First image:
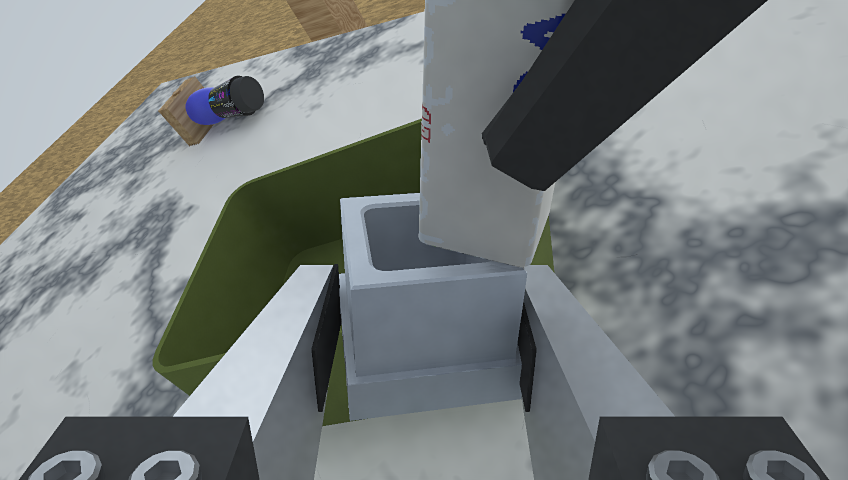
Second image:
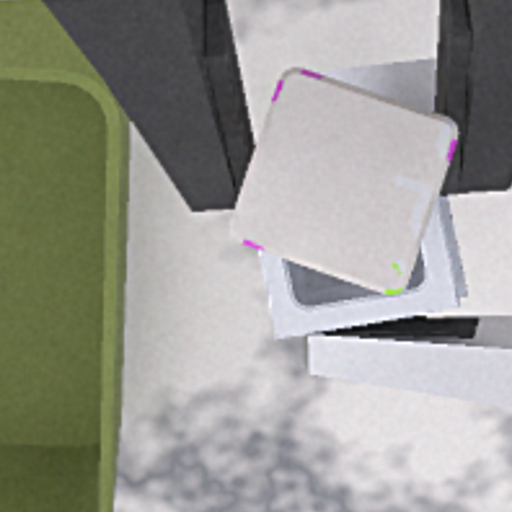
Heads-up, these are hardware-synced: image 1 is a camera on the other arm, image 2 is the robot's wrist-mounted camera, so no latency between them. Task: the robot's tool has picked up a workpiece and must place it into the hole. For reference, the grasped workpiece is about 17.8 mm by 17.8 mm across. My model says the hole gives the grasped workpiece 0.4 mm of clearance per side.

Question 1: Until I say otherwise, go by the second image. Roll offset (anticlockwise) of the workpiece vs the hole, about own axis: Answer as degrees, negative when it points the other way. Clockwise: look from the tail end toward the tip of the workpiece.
-30

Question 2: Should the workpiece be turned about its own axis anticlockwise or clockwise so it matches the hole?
anticlockwise

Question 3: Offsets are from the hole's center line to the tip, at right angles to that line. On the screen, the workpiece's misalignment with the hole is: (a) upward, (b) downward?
(a) upward

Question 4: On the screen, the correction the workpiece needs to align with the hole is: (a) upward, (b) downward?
(b) downward

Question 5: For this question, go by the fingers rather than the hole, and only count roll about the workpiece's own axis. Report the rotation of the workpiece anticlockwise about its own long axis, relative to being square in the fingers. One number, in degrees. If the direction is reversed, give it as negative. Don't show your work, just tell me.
-23

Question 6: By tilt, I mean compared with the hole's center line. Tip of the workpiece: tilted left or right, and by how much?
Left by 4°

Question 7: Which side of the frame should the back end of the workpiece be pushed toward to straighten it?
Left

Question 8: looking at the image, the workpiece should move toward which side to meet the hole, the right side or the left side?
the right side

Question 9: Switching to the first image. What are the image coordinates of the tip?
(486, 225)

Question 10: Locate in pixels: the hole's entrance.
(425, 231)

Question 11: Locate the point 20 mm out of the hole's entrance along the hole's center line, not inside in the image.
(428, 113)

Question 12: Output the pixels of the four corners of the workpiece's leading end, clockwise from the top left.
(453, 189), (546, 210), (525, 268), (420, 243)

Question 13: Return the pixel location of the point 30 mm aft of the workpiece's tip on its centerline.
(506, 40)

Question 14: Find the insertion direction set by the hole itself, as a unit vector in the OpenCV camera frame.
[-0.02, 0.83, 0.55]

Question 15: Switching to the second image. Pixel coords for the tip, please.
(342, 161)

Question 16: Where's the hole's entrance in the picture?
(348, 232)

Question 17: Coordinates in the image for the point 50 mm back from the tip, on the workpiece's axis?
(342, 180)

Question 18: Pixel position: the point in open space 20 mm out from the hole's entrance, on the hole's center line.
(339, 249)

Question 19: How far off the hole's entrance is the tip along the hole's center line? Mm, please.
1 mm

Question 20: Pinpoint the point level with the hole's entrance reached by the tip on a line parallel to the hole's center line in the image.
(343, 161)

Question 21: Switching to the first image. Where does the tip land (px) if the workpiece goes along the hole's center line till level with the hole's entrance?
(485, 230)
